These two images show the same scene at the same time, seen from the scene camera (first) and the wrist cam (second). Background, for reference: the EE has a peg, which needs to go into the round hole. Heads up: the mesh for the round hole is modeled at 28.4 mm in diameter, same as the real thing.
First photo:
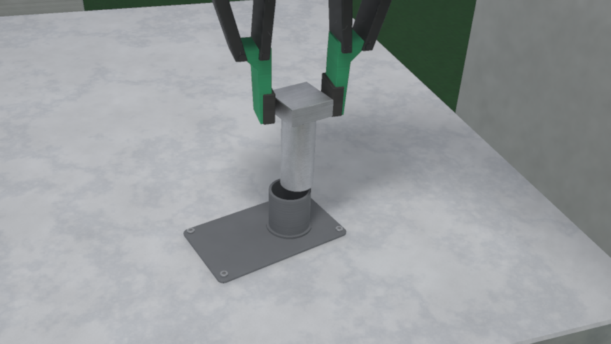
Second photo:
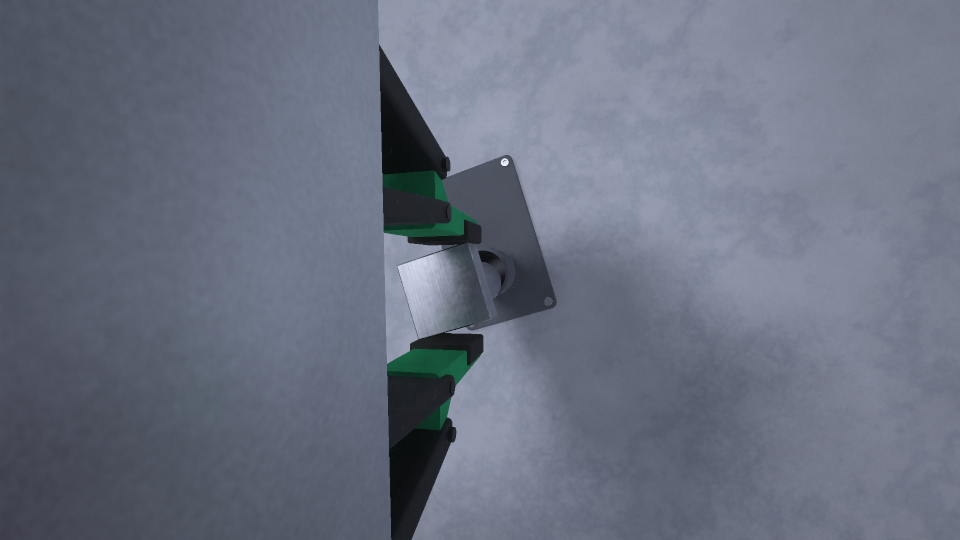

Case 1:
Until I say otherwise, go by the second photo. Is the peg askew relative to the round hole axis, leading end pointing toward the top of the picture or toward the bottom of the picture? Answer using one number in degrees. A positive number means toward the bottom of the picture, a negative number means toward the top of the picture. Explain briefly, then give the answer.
Leading end at (480, 282)
50 mm back along its center line: (457, 288)
If it were straight, that would be at (457, 288)
The difference has a component of 0.0 px toward the top of the picture
At about 2.1 px/mm, that's 0.0 / 2.1 = 0.0 mm
Its rear end leans asin(0.0 / 50) = 0° that way
=> 0
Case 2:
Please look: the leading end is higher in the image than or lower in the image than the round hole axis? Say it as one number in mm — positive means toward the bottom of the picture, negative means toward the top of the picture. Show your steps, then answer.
Leading end at (480, 282), round hole at (482, 273)
Gap along the axis ≈ 5.7 mm
Pushed straight in, it lands at (482, 282)
Its miss has a component of 8.6 px toward the bottom of the picture
Scale that way ≈ 1.62 px/mm
Offset = 8.6 / 1.62 = 5.3 mm
=> 5.3
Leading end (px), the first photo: (296, 182)
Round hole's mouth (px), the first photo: (289, 189)
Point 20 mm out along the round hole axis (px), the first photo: (290, 166)
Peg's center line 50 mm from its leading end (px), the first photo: (298, 123)
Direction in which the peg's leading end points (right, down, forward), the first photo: [-0.03, 0.84, 0.55]
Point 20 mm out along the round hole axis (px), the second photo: (475, 274)
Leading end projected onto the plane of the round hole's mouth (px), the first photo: (296, 188)
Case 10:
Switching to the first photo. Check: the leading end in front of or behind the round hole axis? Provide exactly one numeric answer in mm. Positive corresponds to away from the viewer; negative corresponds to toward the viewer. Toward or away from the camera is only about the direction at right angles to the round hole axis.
1.5
